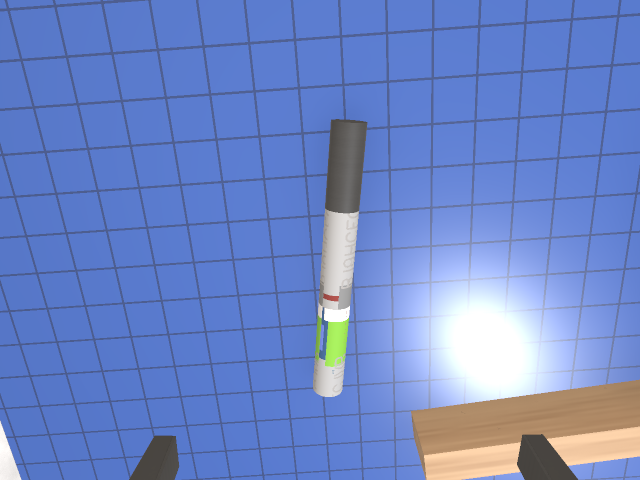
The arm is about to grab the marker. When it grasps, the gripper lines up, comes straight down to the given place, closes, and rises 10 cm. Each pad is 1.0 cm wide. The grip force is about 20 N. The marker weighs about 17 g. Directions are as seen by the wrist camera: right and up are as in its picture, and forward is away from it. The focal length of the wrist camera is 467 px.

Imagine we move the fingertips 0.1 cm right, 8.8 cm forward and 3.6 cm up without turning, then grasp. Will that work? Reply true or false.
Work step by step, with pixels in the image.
Open fingertips: (239, 284) and (440, 284)
Their height above the table: 2.5 cm
Way in: clear.
Between the pads: nothing. They close 0.9 cm short of it.
Answer: false
